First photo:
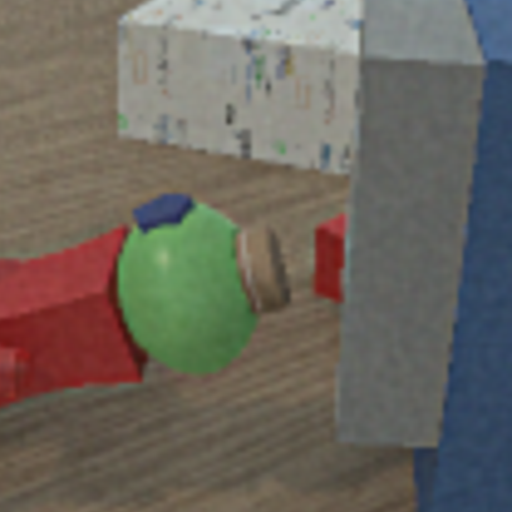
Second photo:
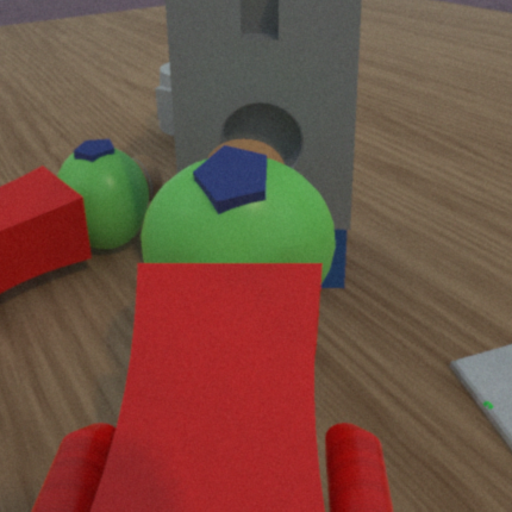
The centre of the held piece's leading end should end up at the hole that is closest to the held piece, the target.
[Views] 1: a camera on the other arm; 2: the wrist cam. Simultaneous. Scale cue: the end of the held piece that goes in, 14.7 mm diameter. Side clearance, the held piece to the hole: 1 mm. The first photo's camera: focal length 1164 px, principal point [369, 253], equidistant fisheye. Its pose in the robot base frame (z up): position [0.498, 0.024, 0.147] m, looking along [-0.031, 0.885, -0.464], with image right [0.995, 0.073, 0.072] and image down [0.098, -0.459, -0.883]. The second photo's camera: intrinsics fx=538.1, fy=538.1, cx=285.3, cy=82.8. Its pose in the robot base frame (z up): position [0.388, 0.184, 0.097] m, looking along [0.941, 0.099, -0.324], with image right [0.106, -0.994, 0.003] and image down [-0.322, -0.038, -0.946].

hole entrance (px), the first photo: [345, 279]
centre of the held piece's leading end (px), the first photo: [278, 266]
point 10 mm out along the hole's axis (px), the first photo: [287, 275]
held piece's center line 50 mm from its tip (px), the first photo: [17, 329]
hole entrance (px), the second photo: [261, 142]
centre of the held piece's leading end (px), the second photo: [245, 166]
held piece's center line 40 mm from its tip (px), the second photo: [226, 398]
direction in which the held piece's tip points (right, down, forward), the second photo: [0.00, -0.60, 0.80]
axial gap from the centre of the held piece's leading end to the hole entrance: 11.6 mm
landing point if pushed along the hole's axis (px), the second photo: [250, 140]
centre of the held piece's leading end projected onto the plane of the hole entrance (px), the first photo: [345, 270]
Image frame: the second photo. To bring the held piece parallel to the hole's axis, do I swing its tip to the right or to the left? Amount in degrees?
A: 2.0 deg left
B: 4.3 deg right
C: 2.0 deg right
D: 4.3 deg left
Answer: B
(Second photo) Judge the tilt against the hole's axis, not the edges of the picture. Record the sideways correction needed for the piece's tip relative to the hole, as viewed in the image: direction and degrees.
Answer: Right, 4.3°
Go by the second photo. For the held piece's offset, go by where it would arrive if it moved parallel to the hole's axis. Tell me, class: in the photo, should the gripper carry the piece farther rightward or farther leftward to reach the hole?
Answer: It should carry it farther rightward.
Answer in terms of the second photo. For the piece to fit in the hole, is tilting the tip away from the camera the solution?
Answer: Yes
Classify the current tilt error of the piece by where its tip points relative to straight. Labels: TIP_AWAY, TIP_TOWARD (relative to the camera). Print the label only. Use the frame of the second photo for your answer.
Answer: TIP_TOWARD
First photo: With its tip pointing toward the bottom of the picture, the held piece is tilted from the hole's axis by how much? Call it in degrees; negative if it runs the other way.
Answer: -16.5
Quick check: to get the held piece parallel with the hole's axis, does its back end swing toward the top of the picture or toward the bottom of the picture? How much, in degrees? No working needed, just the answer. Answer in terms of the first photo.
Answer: up, 16.5 deg
